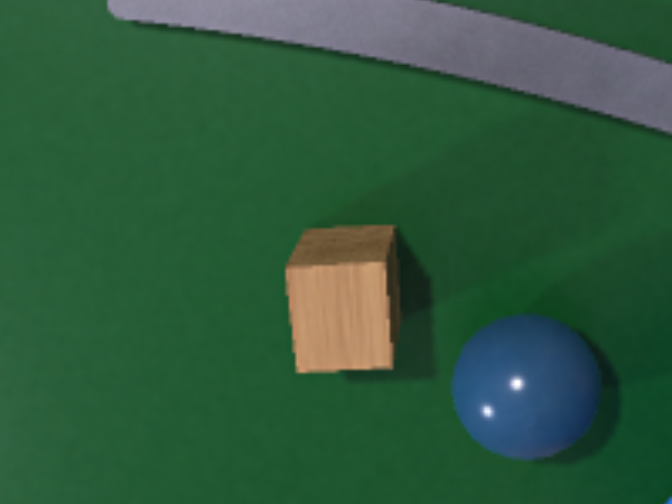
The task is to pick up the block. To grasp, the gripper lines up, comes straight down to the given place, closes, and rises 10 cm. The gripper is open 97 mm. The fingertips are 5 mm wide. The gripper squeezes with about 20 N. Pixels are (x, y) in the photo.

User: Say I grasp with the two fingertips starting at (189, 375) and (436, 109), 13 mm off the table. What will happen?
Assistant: A finger catches its edge, and pushes it aside.
